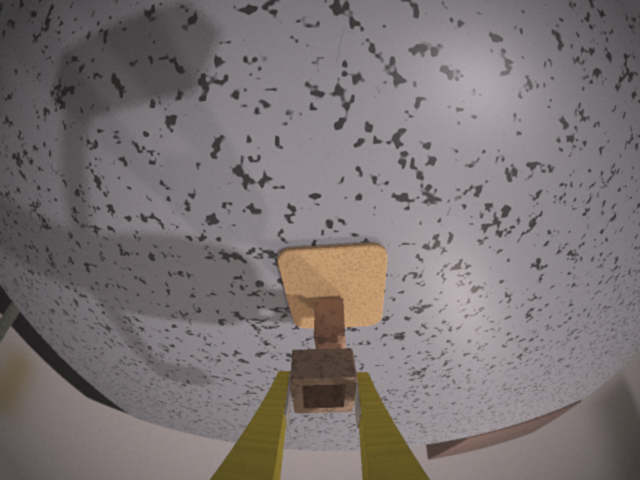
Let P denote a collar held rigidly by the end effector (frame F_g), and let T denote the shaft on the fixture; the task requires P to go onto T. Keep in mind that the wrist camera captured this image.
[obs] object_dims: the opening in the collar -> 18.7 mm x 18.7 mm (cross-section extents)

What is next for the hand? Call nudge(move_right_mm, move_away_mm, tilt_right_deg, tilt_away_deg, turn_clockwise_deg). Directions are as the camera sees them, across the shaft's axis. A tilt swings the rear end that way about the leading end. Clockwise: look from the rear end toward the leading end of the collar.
nudge(3.8, -0.1, -3, 14, -5)

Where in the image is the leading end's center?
[322, 368]

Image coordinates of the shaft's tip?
[330, 348]

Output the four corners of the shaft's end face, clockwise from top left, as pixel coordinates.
[317, 342], [341, 341], [342, 353], [320, 353]

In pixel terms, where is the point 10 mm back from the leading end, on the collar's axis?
[323, 383]

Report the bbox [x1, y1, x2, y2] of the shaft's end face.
[317, 341, 342, 353]

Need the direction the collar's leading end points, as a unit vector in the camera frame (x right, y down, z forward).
[-0.04, -0.41, 0.91]

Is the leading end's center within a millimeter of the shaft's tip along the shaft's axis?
no

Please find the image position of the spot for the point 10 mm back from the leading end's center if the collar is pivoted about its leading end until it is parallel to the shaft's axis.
[321, 386]

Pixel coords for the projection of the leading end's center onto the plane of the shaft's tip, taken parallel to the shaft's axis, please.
[322, 348]
